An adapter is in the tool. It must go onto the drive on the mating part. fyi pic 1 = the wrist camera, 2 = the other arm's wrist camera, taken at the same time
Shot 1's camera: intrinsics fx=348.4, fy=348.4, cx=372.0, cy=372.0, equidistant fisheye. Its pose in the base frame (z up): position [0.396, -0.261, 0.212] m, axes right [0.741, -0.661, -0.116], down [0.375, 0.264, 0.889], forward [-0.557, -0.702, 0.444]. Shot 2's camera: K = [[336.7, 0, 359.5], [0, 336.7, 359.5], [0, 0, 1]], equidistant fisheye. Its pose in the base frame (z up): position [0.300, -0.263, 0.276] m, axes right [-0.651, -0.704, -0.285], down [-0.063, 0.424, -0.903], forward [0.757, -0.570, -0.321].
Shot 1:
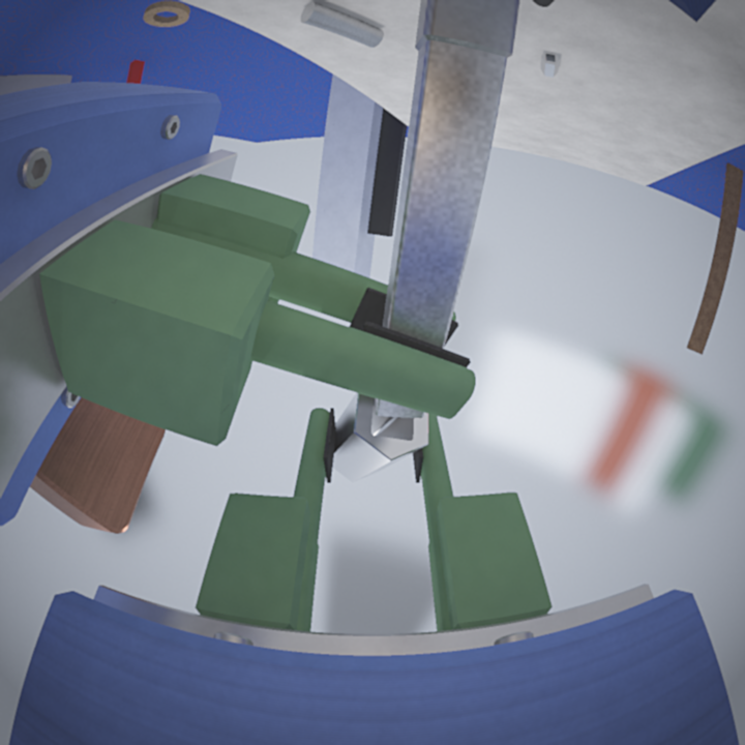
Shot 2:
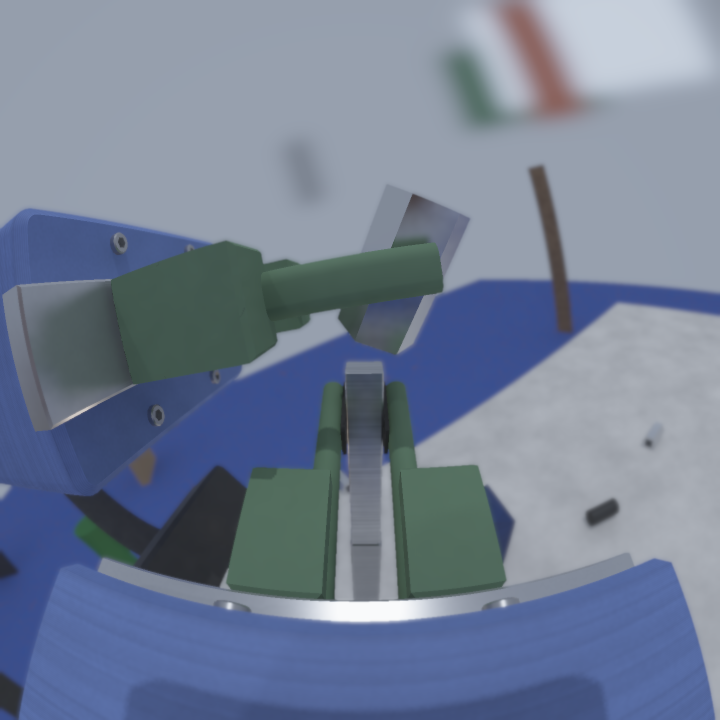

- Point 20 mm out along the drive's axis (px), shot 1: x=386, y=455
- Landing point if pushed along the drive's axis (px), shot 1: x=399, y=388
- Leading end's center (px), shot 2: x=375, y=332

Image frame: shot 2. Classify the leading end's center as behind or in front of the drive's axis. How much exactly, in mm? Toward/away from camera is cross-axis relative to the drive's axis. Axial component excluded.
0 mm

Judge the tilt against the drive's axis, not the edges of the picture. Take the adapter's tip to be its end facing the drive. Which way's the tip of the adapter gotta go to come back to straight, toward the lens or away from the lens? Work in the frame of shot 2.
Toward

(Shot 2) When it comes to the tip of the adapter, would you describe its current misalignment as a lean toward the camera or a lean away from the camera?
Away
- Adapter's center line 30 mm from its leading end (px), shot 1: x=358, y=448
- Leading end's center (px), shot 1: x=393, y=417
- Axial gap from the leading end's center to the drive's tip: 9 mm
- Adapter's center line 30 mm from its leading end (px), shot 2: x=422, y=217
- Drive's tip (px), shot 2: x=364, y=367

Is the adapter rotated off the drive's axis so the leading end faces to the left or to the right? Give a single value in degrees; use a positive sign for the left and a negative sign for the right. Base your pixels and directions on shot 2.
+20

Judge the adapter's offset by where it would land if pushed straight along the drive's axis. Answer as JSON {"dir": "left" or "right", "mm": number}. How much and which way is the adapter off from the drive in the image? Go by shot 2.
{"dir": "right", "mm": 3}

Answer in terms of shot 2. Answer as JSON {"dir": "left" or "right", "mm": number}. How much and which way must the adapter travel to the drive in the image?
{"dir": "left", "mm": 3}

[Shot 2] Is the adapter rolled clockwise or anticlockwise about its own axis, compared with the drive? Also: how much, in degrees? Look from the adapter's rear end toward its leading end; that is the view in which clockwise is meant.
0 degrees
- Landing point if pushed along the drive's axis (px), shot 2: x=375, y=366
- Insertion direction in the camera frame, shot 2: [0.02, 0.95, 0.31]
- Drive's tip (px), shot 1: x=398, y=399

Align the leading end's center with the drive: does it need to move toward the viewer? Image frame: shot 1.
Yes
